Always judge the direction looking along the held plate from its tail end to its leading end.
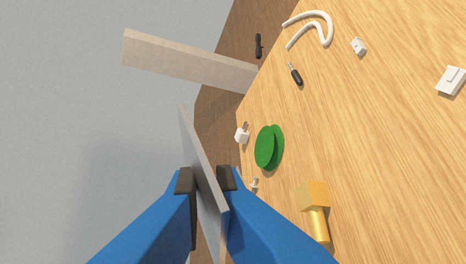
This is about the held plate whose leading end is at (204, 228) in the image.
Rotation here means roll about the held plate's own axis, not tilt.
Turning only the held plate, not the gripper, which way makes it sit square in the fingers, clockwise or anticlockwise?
Clockwise
